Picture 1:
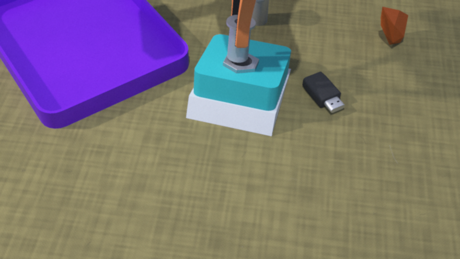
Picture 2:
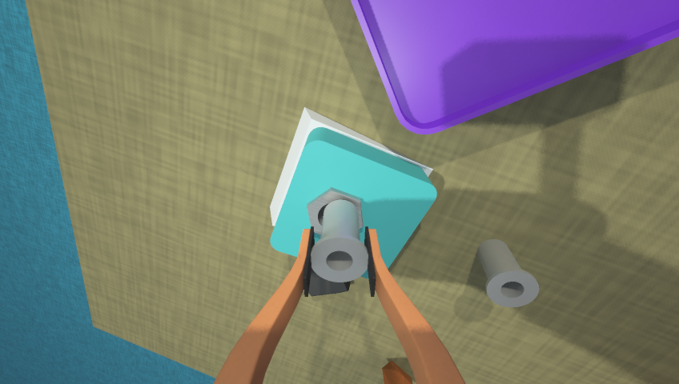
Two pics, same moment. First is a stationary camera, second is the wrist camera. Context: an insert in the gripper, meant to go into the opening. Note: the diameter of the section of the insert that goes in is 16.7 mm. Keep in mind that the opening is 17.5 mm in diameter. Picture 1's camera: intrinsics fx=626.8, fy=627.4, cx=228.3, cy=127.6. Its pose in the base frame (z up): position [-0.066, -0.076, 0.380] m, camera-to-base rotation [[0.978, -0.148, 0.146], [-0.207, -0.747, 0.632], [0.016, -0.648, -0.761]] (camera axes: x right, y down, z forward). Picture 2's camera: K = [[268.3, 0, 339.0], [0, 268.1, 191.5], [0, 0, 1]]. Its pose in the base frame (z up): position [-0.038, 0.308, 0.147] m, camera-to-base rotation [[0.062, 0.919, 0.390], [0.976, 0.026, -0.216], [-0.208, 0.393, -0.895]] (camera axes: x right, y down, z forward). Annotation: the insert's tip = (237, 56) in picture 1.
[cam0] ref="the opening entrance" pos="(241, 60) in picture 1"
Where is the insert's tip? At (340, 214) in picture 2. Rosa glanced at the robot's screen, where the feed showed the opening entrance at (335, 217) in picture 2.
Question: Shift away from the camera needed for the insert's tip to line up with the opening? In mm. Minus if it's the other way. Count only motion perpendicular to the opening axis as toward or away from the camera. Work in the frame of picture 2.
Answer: 2.8
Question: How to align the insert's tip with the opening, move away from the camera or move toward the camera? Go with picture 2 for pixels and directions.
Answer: Away
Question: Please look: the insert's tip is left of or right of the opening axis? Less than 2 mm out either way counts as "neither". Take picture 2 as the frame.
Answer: Right
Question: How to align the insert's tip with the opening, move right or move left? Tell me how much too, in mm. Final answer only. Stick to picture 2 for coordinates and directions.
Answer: 2.6 mm left
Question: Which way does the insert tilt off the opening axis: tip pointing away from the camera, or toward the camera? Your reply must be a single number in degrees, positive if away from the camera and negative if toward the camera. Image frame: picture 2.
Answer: 0
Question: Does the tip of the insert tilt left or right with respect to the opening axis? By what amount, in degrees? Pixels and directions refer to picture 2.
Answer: 1° right
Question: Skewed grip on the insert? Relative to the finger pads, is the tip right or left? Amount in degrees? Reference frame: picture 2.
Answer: 1° right
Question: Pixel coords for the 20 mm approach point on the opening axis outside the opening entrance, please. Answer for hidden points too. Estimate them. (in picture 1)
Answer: (243, 38)
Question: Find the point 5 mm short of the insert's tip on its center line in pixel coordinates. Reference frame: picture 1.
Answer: (238, 51)
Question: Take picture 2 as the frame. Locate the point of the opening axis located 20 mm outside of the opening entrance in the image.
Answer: (334, 243)
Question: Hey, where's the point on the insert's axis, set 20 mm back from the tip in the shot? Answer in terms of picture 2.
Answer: (340, 241)
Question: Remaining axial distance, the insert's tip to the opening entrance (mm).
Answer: 1.7 mm
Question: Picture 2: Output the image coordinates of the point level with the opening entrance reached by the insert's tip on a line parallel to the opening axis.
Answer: (340, 212)
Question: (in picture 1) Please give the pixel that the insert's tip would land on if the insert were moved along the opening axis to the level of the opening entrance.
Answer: (237, 58)
